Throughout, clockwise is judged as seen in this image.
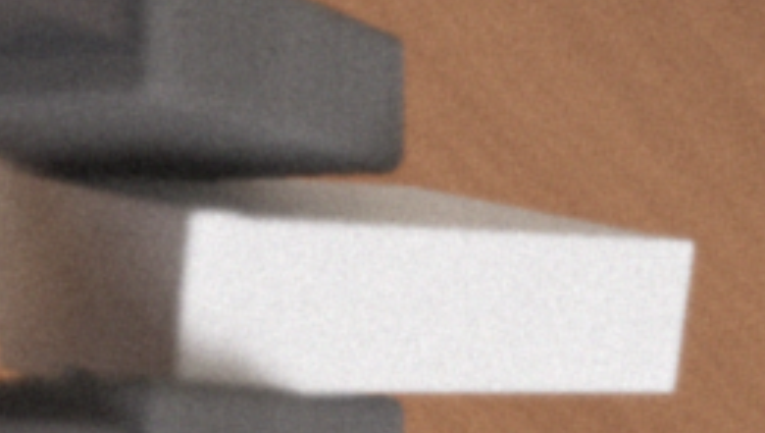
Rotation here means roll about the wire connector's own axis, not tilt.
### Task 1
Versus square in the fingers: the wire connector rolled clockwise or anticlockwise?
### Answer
Clockwise
